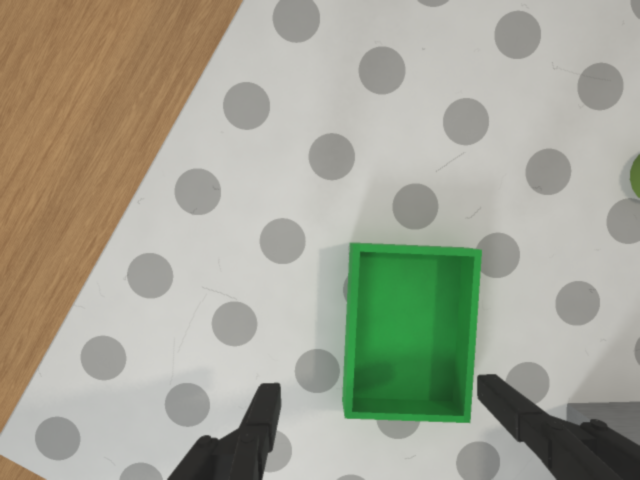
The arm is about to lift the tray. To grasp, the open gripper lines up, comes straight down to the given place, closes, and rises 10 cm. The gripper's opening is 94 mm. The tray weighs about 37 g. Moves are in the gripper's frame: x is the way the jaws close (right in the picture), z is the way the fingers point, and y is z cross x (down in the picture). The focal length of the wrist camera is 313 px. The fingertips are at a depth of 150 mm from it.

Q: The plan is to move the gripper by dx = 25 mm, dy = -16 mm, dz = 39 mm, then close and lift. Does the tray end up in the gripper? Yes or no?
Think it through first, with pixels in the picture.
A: Open fingertips: [329, 332] and [485, 326]
Their height above the table: 5 mm
Way in: clear.
The fingers overlap it by 14 mm from their tips.
Width at the pads: 72 mm
Once gripped, the pads press on it about 5° from head-on.
Weight: about 37 g
Center of mass: [406, 327], 4 mm horizontally from the middle of where it's gripped
The pads can hold that.
Answer: Yes

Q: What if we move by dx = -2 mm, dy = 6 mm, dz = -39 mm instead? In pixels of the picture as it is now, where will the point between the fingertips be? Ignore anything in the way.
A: [397, 464]
